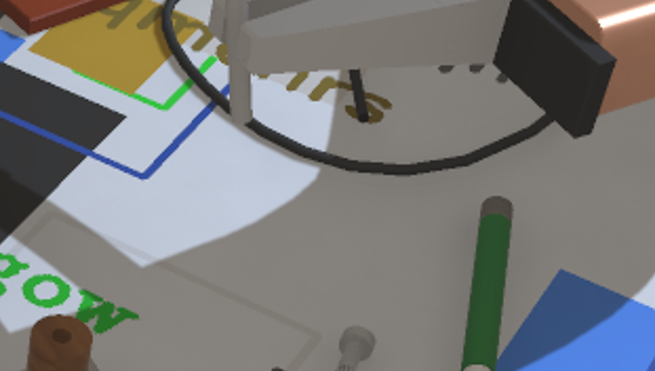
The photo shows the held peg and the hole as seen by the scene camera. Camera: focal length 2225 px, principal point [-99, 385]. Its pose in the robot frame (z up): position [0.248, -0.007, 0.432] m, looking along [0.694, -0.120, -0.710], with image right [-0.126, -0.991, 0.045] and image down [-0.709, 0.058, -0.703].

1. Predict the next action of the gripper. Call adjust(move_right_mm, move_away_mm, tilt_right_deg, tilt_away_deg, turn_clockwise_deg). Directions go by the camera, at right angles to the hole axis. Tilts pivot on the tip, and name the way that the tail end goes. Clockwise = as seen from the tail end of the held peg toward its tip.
adjust(-35.0, -10.8, 11, -4, 0)
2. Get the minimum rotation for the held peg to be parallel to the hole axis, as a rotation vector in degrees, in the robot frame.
[9, -7, 0]
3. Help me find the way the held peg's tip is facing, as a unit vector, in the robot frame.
[-0.12, -0.16, -0.98]
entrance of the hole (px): [61, 335]
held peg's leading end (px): [241, 118]
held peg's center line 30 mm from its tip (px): [236, 7]
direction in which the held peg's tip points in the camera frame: [0.13, 0.77, 0.63]
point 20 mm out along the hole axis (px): [69, 278]
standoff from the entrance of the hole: 69.3 mm
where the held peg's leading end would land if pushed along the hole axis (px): [200, 329]
